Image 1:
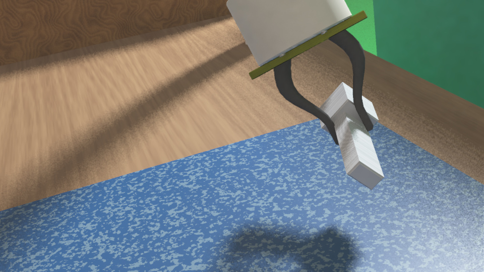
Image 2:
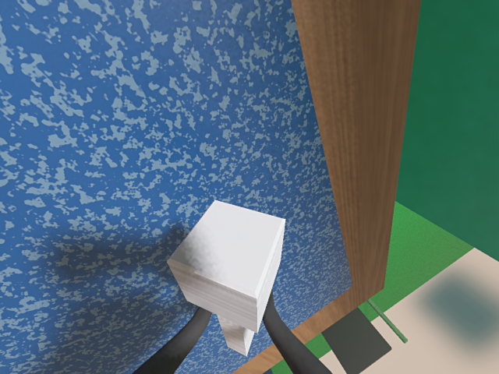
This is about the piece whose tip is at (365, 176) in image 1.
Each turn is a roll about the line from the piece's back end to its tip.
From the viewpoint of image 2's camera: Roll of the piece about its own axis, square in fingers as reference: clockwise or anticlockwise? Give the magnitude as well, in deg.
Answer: Clockwise, 22.5°
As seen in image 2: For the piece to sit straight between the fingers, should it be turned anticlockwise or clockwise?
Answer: Anticlockwise
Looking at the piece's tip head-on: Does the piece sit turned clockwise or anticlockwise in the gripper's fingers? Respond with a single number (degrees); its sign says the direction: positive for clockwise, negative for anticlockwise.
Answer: -22.5
